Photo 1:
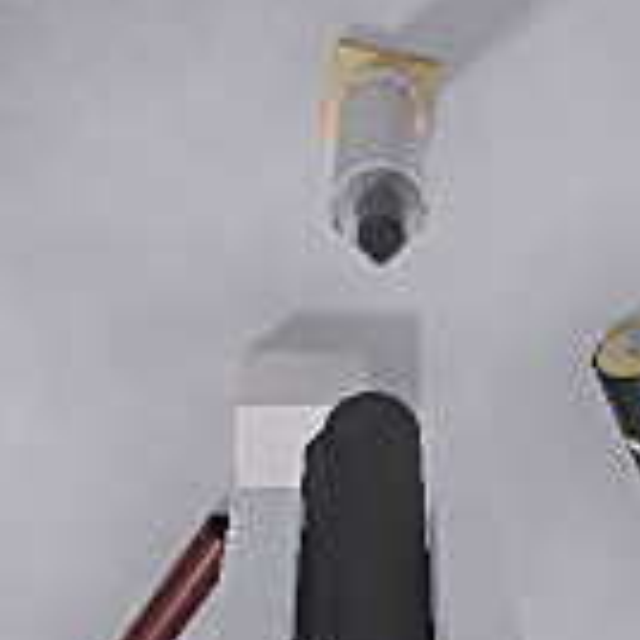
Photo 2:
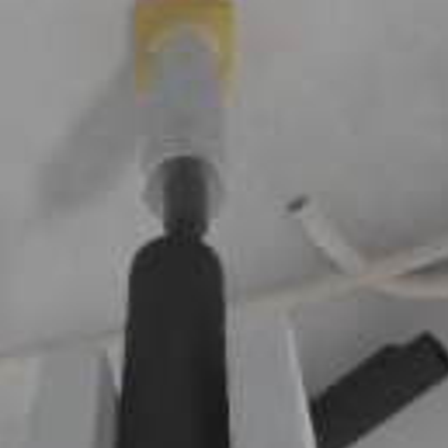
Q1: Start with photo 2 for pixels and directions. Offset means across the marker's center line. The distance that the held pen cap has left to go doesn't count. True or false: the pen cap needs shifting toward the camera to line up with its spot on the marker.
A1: False
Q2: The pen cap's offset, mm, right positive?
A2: -1 mm
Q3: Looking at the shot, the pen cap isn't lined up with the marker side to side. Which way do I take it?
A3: Right
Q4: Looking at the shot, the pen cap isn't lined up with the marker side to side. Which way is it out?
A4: Left
